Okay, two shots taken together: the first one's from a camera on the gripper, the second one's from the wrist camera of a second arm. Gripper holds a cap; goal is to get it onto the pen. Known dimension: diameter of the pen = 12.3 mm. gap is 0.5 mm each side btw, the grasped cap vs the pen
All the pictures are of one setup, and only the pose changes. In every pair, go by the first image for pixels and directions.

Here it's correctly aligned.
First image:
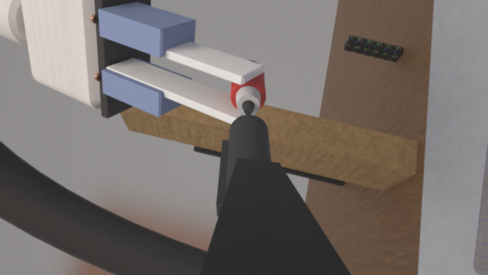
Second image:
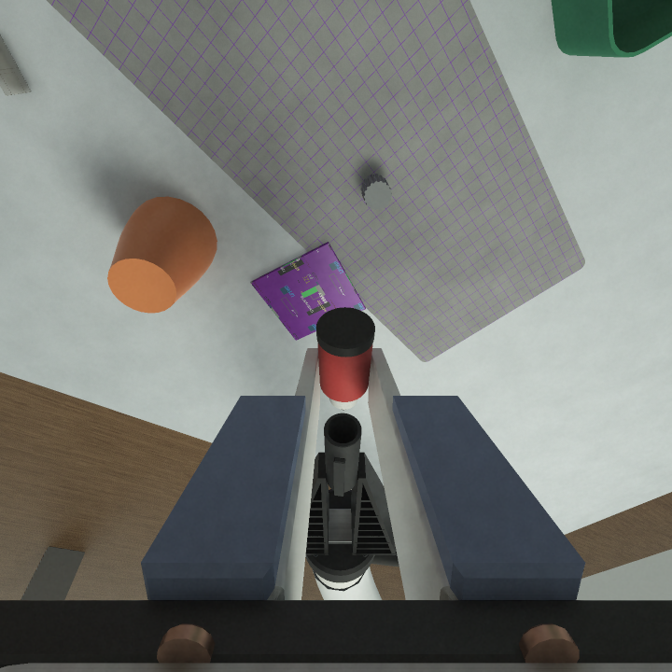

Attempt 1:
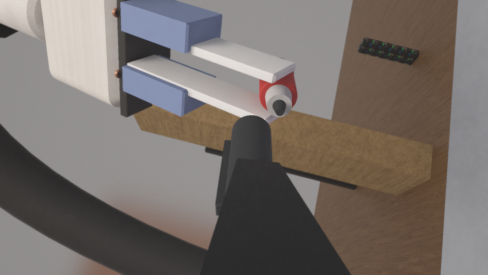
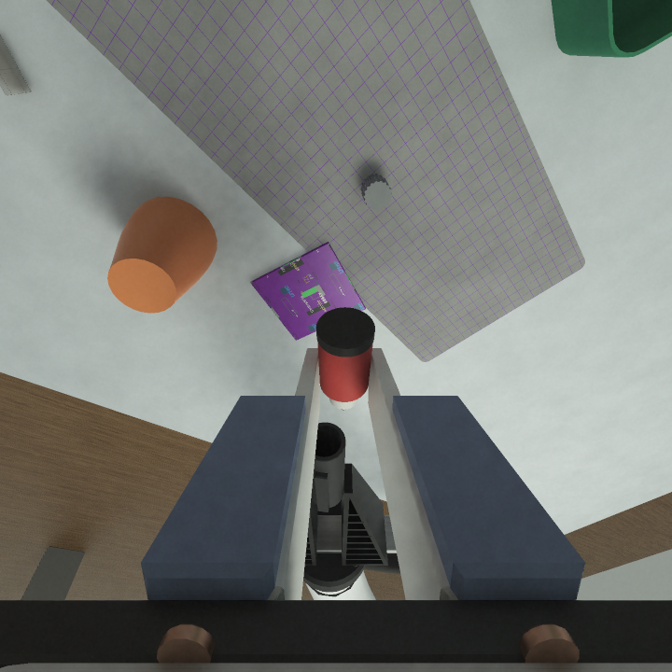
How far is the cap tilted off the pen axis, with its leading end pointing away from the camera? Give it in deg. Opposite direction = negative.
0

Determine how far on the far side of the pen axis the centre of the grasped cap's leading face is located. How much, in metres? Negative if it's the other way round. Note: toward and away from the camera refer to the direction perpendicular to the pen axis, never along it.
0.005

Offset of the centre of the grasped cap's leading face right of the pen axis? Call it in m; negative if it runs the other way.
-0.012

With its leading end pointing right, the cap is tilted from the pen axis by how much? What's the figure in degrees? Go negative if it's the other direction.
0

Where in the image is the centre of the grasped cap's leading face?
(251, 132)

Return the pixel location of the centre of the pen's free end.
(279, 112)

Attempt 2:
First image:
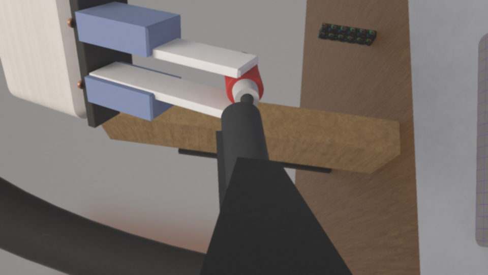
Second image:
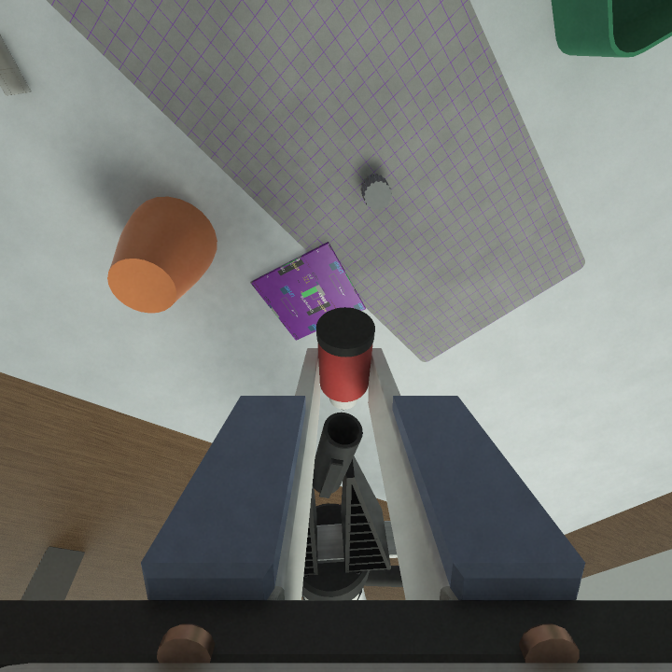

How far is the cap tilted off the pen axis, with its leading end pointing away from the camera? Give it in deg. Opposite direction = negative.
-9

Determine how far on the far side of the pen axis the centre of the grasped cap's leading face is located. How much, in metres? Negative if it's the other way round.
-0.001

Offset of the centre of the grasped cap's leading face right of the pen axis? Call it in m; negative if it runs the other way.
-0.004

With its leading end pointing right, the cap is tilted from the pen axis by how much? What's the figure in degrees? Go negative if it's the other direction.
1

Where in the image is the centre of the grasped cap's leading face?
(240, 117)

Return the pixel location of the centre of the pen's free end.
(248, 105)
